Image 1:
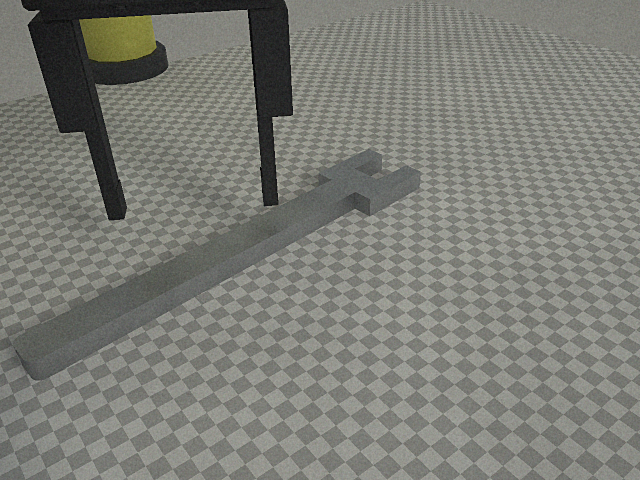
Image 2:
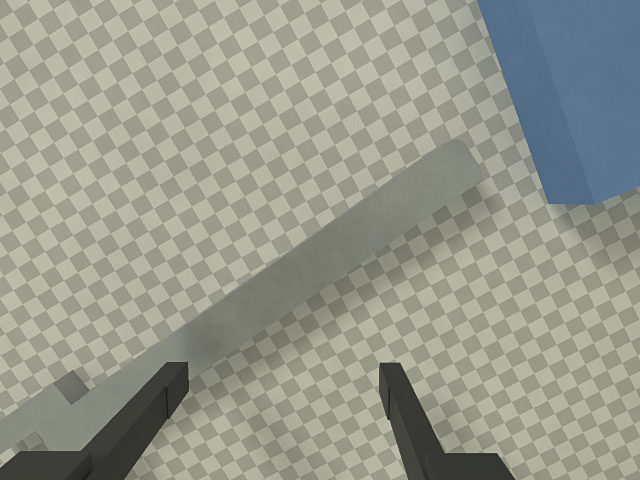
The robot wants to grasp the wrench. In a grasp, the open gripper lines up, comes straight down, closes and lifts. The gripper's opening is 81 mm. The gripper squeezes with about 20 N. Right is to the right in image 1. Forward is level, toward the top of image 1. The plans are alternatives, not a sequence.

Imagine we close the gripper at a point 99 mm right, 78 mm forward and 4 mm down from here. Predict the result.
The fingers miss it, and close on air.

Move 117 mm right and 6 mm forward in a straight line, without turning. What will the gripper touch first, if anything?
Nothing

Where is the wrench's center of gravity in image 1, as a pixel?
[262, 236]

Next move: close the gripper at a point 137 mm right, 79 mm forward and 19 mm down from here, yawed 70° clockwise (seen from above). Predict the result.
A finger catches its edge, and pushes it aside.

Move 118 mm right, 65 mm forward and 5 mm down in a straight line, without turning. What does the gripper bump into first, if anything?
Nothing

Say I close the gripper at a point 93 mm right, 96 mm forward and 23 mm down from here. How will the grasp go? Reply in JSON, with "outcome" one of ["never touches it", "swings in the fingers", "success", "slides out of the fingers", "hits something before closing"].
{"outcome": "slides out of the fingers"}
